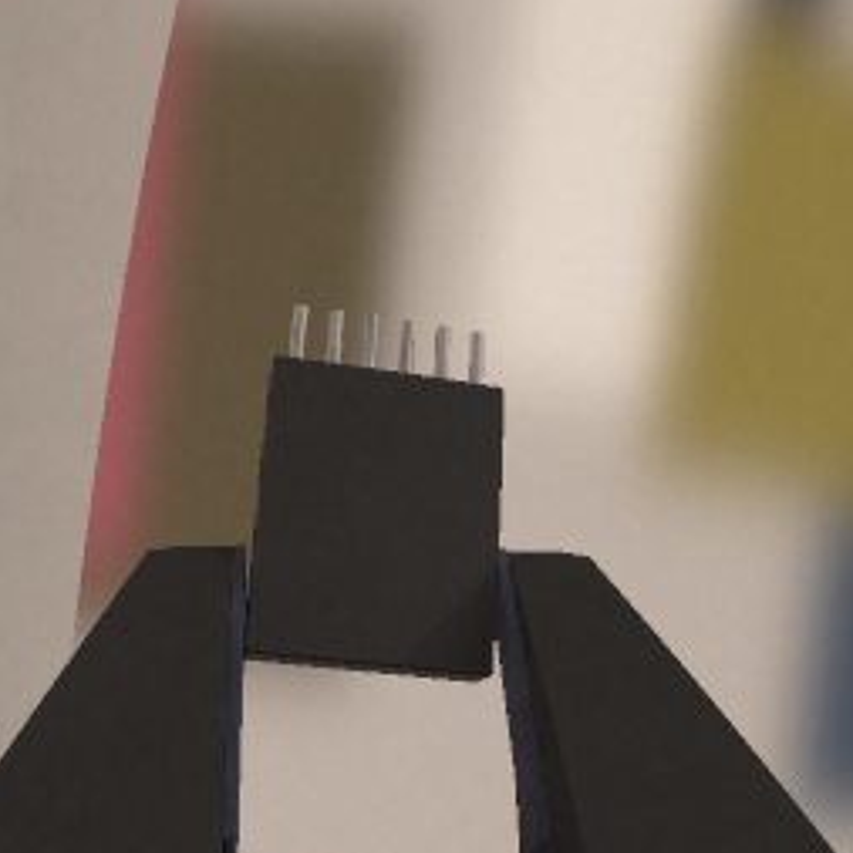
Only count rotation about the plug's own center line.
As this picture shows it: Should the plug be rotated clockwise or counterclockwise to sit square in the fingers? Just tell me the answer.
counterclockwise
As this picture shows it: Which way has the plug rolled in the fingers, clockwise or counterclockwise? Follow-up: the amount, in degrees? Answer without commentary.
clockwise, 6°
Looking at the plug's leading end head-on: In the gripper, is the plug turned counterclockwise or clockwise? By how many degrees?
counterclockwise, 6°
